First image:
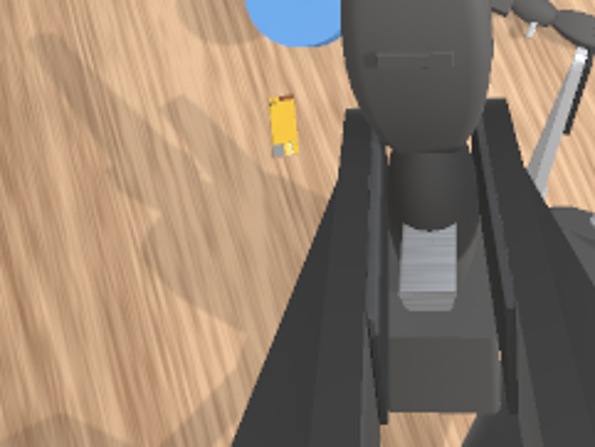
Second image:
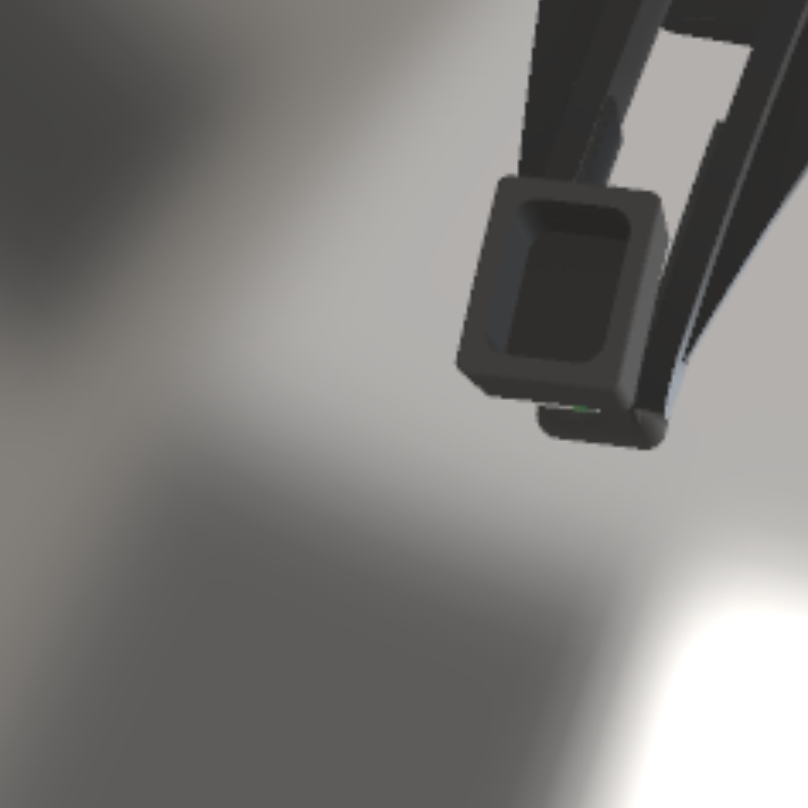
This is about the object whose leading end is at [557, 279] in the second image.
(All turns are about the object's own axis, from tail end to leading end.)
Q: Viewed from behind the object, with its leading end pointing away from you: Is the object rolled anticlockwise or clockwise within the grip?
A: Clockwise
